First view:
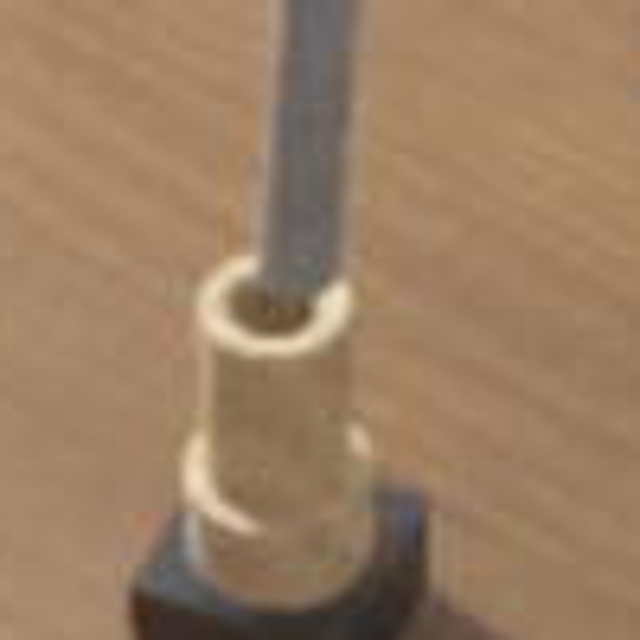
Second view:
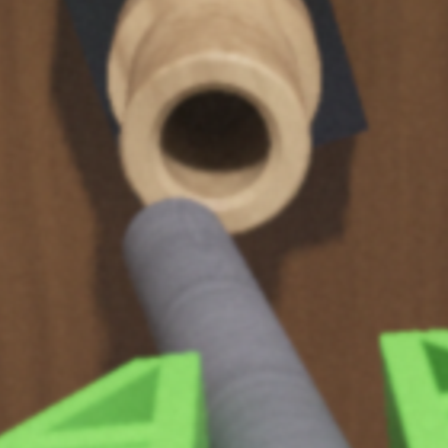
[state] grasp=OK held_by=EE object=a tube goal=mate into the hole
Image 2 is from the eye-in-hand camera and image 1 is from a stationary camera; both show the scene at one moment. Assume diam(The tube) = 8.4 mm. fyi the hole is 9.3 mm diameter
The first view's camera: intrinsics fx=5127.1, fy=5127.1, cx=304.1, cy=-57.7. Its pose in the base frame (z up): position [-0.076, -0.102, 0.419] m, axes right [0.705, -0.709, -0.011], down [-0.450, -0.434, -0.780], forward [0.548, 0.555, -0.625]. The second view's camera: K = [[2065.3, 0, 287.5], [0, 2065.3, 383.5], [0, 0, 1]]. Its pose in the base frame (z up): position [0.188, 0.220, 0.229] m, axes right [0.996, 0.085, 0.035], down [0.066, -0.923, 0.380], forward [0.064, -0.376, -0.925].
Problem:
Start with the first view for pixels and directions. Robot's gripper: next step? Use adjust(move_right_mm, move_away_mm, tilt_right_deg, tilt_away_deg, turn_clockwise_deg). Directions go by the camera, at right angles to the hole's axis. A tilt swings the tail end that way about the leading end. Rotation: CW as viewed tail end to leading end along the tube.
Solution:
adjust(-2.2, 6.1, -5, -8, 0)
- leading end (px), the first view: (296,276)
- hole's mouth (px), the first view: (275,302)
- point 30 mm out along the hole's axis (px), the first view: (270,77)
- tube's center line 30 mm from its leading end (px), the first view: (316,21)
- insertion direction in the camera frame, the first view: [0.01, 0.78, 0.63]
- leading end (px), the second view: (175,248)
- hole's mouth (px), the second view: (215,147)
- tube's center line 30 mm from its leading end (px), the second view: (237,379)
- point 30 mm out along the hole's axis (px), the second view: (216,266)
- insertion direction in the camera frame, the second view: [-0.03, -0.38, 0.92]
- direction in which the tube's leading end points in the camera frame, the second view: [-0.19, -0.35, 0.92]
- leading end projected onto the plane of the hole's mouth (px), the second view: (177,213)
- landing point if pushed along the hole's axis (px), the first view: (297,343)
